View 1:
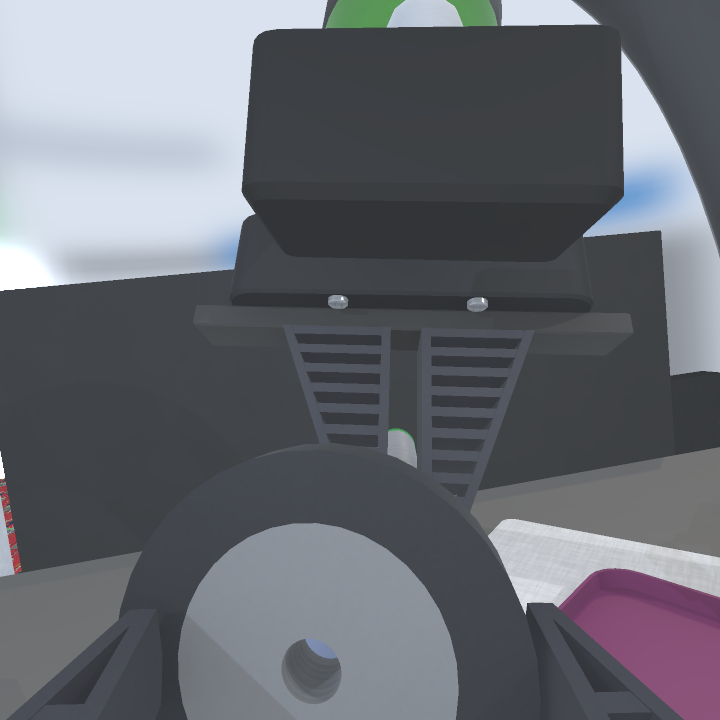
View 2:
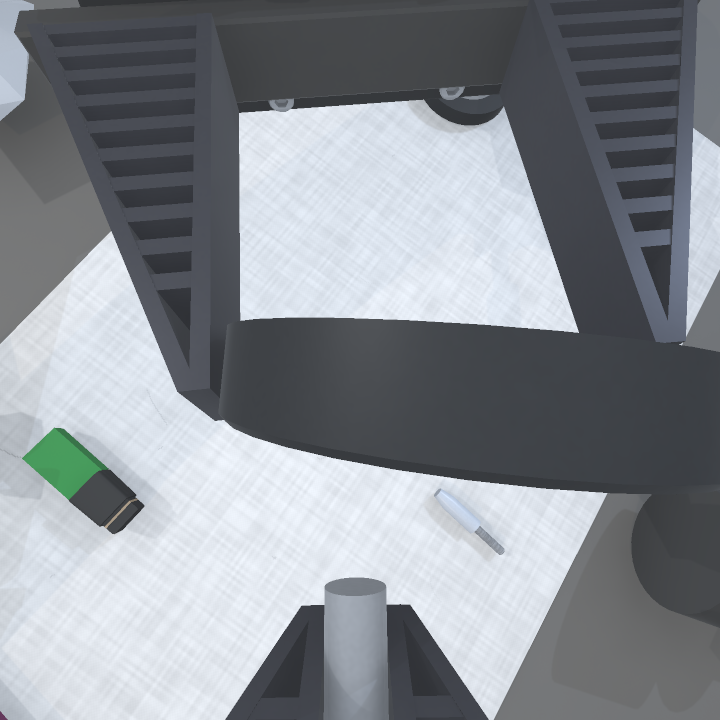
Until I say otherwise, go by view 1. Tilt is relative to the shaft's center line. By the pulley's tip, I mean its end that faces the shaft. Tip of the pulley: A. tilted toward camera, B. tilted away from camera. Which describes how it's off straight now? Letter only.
B
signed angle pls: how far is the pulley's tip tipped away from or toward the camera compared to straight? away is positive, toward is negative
+10°
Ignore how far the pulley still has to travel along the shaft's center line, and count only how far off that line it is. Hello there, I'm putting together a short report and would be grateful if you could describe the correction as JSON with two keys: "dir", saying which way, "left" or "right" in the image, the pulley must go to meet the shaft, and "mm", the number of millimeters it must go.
{"dir": "right", "mm": 12}
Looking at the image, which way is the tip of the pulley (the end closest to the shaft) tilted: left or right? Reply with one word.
right
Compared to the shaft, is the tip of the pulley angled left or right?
Right.
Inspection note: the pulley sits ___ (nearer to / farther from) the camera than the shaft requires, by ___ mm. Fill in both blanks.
Nearer to, 3 mm
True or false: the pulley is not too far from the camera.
True
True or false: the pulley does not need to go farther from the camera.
False
